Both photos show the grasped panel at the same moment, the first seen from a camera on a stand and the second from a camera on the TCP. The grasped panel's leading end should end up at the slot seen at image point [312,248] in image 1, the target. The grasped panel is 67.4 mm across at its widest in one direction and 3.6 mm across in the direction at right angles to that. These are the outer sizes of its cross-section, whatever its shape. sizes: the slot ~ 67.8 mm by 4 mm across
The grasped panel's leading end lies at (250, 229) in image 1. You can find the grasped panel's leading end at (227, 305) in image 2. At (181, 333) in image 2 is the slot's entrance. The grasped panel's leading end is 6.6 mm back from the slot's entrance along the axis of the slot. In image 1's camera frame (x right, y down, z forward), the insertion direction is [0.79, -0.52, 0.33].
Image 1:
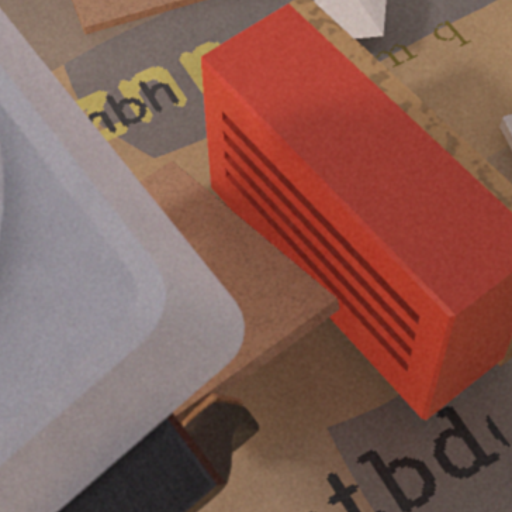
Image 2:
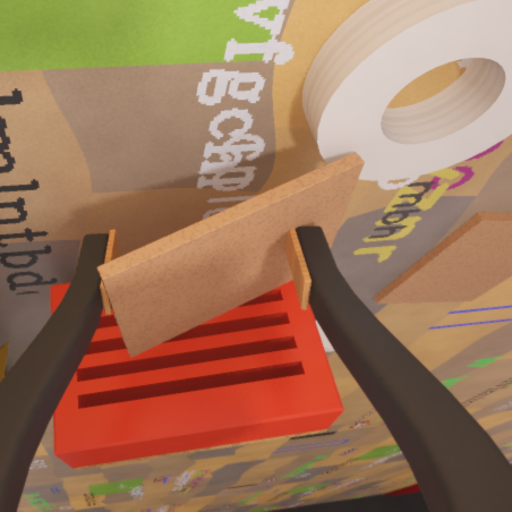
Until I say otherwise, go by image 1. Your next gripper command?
Twist the grasped panel 18° clockwise, as seen from its tail end. Move the grasped panel 12.1 mm down in the image and 10.4 mm toward the camera. Then push it straight in.
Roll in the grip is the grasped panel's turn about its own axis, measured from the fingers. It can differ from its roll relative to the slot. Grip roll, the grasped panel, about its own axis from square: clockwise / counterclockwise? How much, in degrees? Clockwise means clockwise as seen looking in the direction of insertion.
Counterclockwise, 25°
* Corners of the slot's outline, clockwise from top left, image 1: (224, 149), (412, 349), (410, 357), (224, 158)
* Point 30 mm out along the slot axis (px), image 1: (209, 321)
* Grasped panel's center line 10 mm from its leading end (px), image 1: (216, 251)
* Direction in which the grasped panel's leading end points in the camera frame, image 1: [0.79, -0.52, 0.33]
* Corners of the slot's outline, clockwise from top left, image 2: (75, 344), (286, 311), (290, 323), (75, 356)
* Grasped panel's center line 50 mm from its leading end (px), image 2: (235, 217)
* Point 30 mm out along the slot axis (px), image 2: (177, 293)
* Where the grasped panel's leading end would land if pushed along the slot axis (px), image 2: (227, 313)
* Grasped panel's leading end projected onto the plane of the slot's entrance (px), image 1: (271, 214)
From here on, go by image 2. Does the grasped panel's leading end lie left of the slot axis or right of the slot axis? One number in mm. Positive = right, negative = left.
14.3
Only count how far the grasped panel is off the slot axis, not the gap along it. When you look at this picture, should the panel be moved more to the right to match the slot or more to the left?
left
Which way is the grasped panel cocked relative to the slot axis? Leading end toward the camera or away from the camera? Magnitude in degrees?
0°
